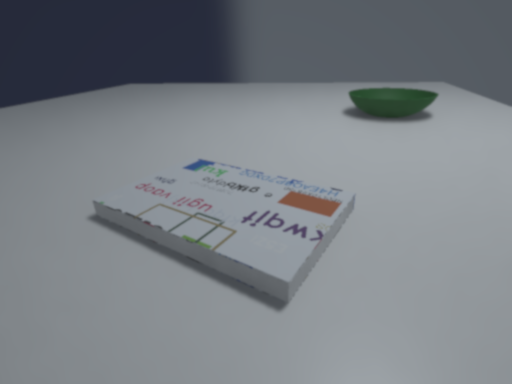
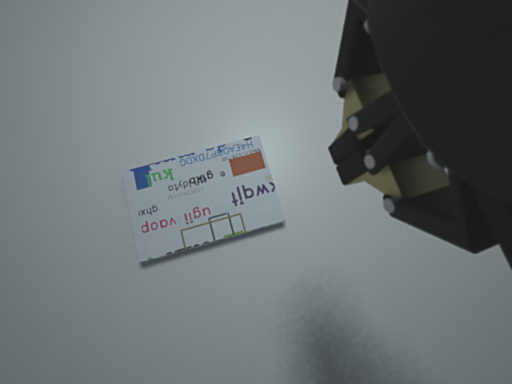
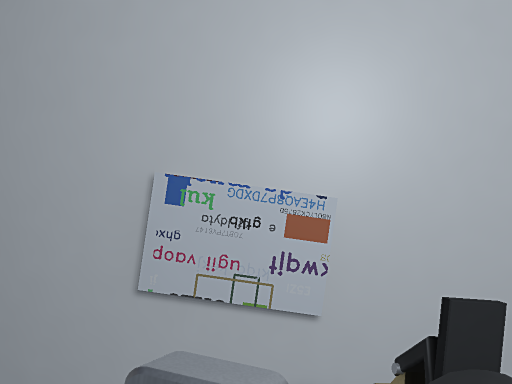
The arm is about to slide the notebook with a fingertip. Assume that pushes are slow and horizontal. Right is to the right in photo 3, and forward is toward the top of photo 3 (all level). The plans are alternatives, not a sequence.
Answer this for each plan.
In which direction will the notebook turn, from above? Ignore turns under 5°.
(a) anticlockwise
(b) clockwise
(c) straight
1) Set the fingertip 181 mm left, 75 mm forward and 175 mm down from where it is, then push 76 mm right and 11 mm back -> c
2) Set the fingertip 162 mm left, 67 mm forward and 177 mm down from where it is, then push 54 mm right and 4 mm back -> c
